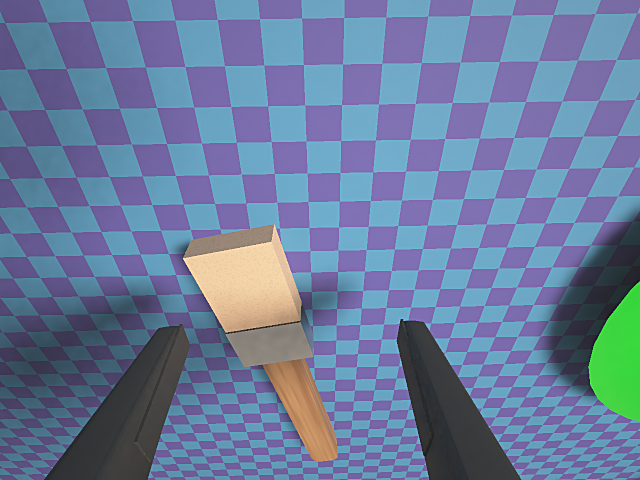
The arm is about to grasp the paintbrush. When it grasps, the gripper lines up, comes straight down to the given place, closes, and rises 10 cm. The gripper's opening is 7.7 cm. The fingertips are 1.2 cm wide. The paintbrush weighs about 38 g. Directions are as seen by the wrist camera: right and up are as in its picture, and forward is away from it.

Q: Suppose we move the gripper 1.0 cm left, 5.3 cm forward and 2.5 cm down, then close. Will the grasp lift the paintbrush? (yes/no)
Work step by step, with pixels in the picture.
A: Open fingertips: (205, 355) and (355, 351)
Their height above the table: 0.6 cm
Way in: clear.
The fingers overlap it by 0.7 cm from their tips.
Width at the pads: 3.5 cm
Once gripped, the pads press on it about 15° from head-on.
Weight: about 38 g
Center of mass: (284, 360), 0.8 cm horizontally from the middle of where it's gripped
The pads can hold that.
Answer: yes
